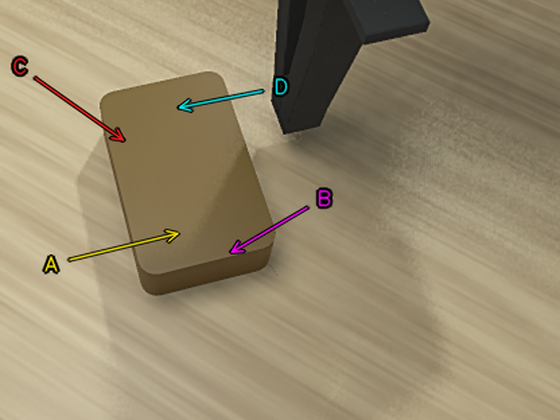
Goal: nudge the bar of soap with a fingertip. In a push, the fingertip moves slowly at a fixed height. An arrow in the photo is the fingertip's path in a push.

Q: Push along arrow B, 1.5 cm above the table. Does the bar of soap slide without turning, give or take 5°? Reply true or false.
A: false

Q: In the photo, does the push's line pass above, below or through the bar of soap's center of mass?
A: Below it

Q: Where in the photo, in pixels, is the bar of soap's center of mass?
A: (183, 179)
